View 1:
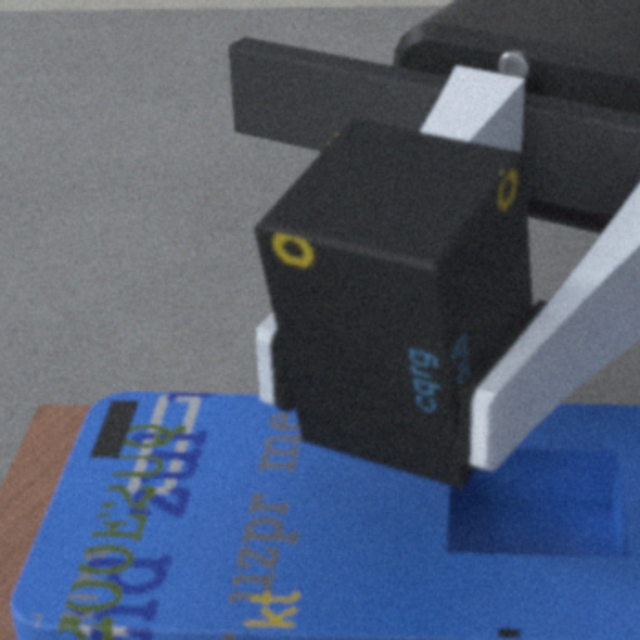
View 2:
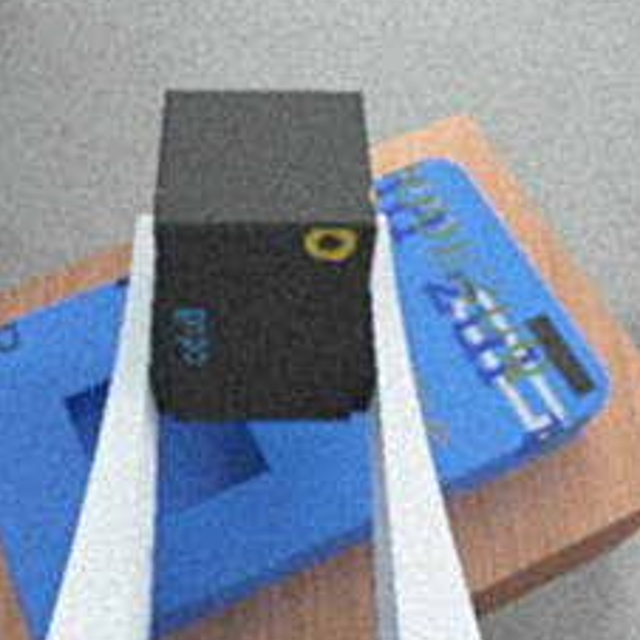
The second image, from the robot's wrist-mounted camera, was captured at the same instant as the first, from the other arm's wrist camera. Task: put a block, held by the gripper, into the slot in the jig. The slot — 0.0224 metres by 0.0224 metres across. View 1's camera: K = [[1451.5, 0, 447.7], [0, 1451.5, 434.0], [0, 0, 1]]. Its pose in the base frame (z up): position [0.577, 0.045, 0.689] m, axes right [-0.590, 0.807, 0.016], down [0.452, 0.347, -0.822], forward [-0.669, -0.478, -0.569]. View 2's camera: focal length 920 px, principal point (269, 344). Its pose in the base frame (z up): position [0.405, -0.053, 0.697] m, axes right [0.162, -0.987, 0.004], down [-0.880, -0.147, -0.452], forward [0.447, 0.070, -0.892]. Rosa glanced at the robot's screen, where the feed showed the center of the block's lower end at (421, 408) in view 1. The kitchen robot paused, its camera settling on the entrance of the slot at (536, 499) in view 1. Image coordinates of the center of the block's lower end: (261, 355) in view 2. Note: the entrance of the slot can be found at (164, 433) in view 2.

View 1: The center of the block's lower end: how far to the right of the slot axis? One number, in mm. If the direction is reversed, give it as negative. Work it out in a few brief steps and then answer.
Tip at (421, 408), slot at (536, 499)
Gap along the axis ≈ 13.1 mm
Pushed straight in, it lands at (421, 493)
Its miss has a component of 115.1 px to the left
Scale that way ≈ 7.8 px/mm
Offset = 115.1 / 7.8 = 14.8 mm
So: -14.8
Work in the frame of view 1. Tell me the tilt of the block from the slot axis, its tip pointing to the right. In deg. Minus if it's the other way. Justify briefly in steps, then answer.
Tip at (421, 408)
30 mm back along its center line: (393, 211)
If it were straight, that would be at (423, 185)
The difference has a component of 26.5 px to the left
At about 9.06 px/mm, that's 26.5 / 9.06 = 2.9 mm
Its tail end leans asin(2.9 / 30) = 6° that way, so its tip points to the right
So: 6
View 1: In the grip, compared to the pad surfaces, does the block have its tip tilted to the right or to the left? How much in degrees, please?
1° right
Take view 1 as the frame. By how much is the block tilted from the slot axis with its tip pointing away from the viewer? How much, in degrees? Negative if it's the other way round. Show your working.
If it were straight, the block would be seen about 56° from end-on
It's seen about 46° from end-on
Its tail end leans 56 - 46 = 10° toward the viewer, so its tip points away from the viewer
So: 10
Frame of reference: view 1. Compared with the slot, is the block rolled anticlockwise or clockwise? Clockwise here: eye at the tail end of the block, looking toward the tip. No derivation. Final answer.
Clockwise
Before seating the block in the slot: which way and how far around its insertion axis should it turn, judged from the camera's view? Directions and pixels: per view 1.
counterclockwise 25°
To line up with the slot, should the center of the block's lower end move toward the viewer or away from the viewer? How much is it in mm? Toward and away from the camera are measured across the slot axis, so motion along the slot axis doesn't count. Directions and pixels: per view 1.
0.4 mm toward
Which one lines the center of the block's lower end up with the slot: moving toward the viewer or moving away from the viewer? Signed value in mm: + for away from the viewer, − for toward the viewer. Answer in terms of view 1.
-0.4
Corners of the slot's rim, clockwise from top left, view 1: (451, 446), (617, 451), (630, 557), (446, 552)
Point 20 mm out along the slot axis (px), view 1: (544, 367)
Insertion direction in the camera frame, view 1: [-0.02, 0.82, 0.57]
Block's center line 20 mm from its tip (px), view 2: (263, 245)
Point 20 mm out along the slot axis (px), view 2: (148, 372)
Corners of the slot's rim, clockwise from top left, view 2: (61, 398), (206, 338), (271, 470), (118, 539)
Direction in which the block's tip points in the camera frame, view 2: [-0.02, 0.63, 0.78]
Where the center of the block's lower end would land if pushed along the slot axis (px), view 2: (261, 395)
